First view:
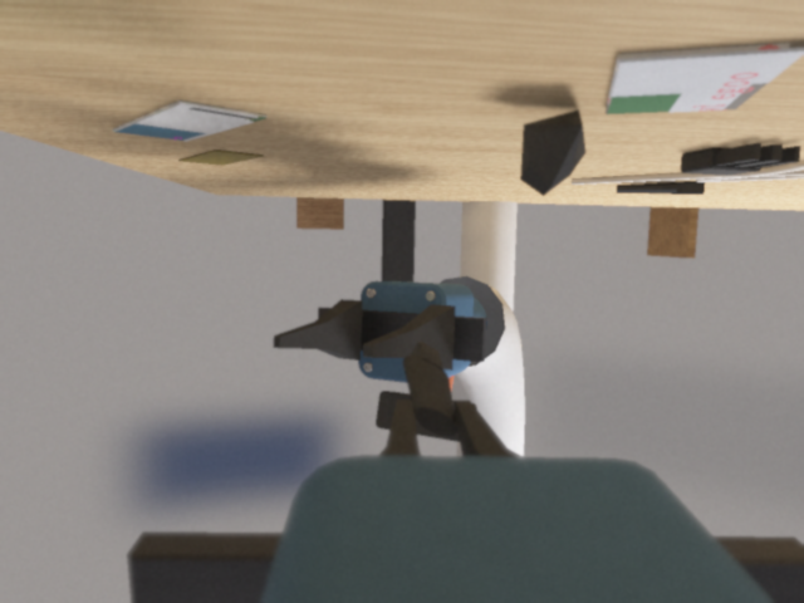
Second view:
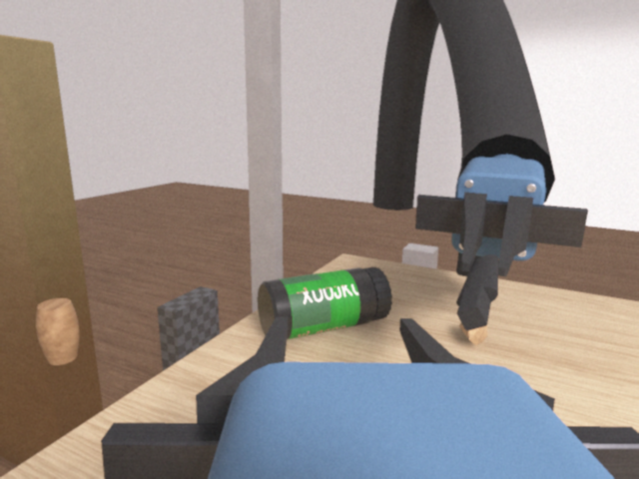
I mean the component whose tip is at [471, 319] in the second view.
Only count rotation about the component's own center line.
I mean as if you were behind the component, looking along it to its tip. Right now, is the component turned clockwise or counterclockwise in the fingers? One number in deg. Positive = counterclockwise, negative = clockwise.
-30

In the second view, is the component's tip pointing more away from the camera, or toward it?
toward

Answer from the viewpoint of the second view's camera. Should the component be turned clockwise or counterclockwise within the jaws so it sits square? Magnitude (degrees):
clockwise, 30°

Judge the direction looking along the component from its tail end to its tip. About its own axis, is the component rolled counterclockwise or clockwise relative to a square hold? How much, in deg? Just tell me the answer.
clockwise, 30°

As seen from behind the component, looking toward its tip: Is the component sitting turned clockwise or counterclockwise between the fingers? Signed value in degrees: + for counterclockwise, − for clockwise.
-30
